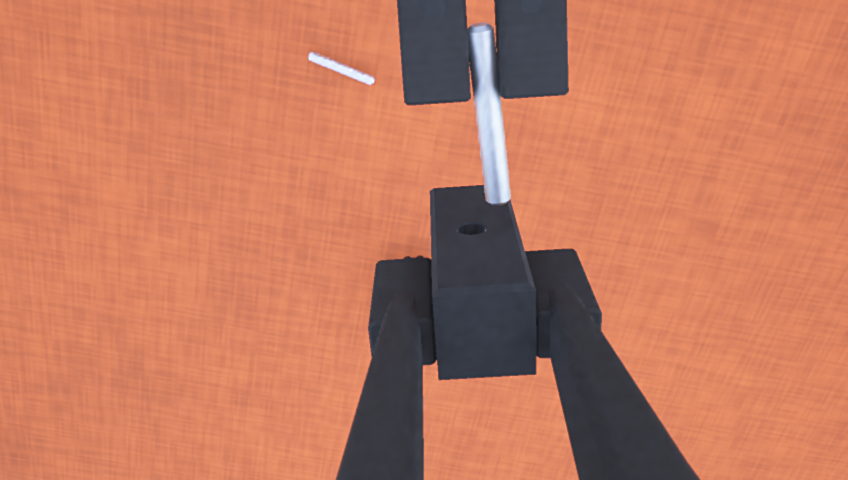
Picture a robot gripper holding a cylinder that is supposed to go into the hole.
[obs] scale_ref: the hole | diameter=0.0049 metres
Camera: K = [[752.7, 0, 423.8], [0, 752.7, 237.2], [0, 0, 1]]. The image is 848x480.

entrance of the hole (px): [471, 228]
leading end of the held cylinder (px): [498, 202]
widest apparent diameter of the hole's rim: 28 px
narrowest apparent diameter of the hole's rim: 11 px
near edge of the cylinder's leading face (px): [499, 205]
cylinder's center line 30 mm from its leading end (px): [479, 26]
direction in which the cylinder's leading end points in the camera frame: [0.14, 0.88, 0.44]
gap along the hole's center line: 5.4 mm
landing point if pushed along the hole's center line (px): [499, 230]
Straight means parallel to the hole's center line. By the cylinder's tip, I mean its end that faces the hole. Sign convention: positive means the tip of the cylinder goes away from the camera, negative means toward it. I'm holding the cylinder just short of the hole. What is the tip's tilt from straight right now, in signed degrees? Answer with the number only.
2
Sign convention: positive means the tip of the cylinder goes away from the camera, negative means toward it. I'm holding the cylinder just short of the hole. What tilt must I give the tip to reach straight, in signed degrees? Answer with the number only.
-2
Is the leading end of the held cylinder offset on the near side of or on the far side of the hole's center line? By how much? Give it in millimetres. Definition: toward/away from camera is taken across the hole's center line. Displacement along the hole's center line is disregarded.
near side, 1.5 mm
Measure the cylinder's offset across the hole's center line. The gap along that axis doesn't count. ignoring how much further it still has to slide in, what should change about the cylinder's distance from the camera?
make it farther
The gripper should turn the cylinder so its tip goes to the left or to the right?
So the tip goes to the left.
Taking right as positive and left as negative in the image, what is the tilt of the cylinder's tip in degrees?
4°
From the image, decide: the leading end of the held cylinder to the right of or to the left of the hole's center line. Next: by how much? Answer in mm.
right, 4.9 mm
